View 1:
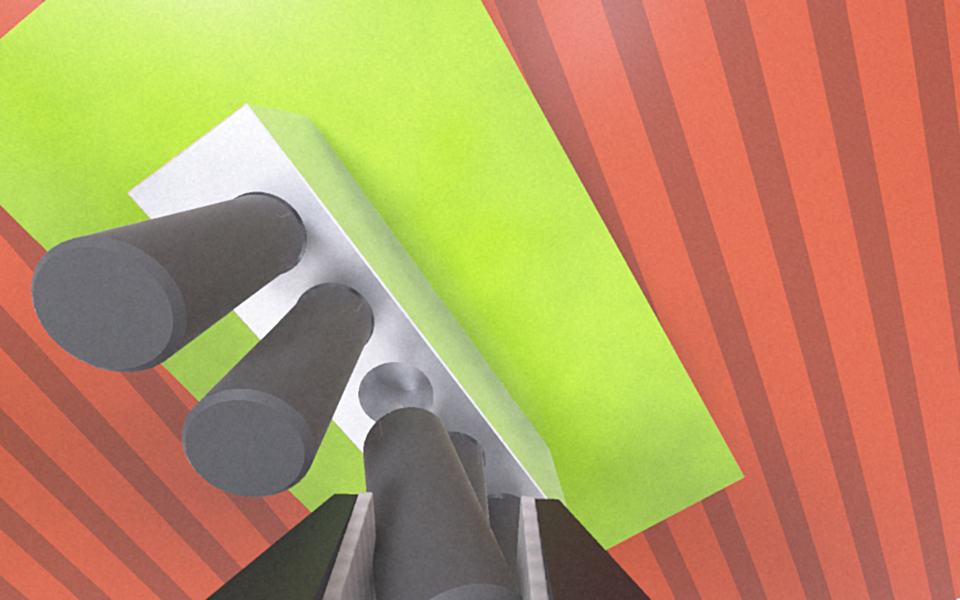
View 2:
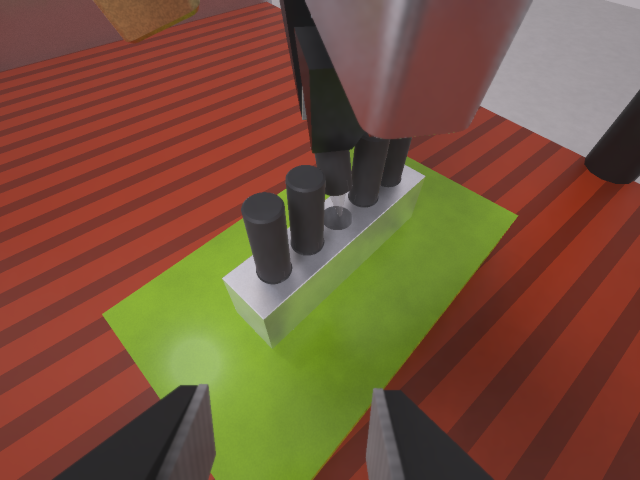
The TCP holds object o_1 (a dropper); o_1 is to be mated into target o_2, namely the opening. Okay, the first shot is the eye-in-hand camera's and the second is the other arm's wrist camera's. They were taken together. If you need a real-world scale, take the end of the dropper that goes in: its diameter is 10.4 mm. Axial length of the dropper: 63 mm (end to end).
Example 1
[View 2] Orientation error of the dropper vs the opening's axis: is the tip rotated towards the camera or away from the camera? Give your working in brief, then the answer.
If it were straight, the dropper would be seen about 42° from end-on
It's seen about 54° from end-on
Its rear end leans 54 - 42 = 12° away from the camera, so its tip points towards the camera
Final answer: Towards

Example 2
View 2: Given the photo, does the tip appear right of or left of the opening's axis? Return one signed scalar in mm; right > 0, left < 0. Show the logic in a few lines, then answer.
Tip at [340, 215], opening at [336, 217]
Gap along the axis ≈ 1.6 mm
Pushed straight in, it lands at [339, 217]
Its miss has a component of 3.1 px right
Scale that way ≈ 1.78 px/mm
Offset = 3.1 / 1.78 = 1.7 mm
Final answer: +1.7

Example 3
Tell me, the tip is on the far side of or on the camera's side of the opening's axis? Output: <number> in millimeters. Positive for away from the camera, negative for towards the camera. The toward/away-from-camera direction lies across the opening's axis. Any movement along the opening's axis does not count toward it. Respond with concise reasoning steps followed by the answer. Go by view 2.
View 2: tip at [340, 215], opening at [336, 217]
View 1: tip at [395, 405], opening at [396, 395]
Let g be the gap along the axis, d the offset away from view 2's camera, and s the offset to the right in view 2
s ≈ 1.7 mm
In view 2 it looks 1.5 mm out along the axis: 0.66 g + 0.75 d - 0.01 s = 1.5
In view 1 it looks 0.5 mm across the axis (right is positive): 1.0 d - 0.08 s = 0.5
Solving: g = 1.6 mm, d = 0.6 mm
Final answer: +0.6

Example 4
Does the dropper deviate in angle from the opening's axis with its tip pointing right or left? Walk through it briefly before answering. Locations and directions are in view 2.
Tip at [340, 215]
30 mm back along its center line: [333, 167]
If it were straight, that would be at [343, 174]
The difference has a component of 10.6 px left
At about 2.03 px/mm, that's 10.6 / 2.03 = 5.2 mm
Its rear end leans asin(5.2 / 30) = 10° that way, so its tip points right
Final answer: Right
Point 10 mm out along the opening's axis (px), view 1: [390, 419]
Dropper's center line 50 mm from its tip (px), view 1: [438, 567]
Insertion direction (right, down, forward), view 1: [-0.06, -0.31, 0.95]
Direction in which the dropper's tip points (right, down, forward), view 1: [-0.30, -0.20, 0.93]
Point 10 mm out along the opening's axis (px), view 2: [337, 205]
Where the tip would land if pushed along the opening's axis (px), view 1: [396, 402]
